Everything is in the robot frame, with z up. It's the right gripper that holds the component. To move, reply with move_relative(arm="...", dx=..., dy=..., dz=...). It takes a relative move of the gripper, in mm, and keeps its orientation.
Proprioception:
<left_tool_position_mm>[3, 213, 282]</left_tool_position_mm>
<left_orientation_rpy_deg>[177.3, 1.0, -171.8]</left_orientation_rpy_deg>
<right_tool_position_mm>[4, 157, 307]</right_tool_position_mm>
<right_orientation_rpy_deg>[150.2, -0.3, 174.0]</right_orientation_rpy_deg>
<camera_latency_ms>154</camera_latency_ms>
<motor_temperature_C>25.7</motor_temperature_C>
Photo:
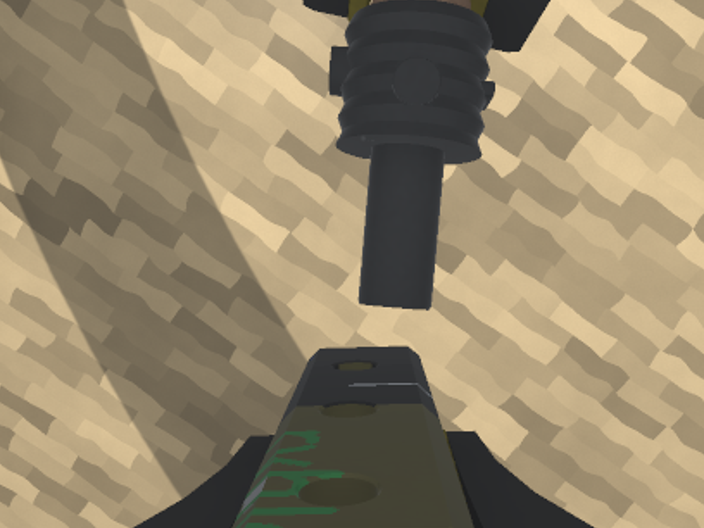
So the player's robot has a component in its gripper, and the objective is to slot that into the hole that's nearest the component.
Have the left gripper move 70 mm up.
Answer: move_relative(arm="left", dx=0, dy=0, dz=70)
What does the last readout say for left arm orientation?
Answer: [177.3, 1.0, -171.8]
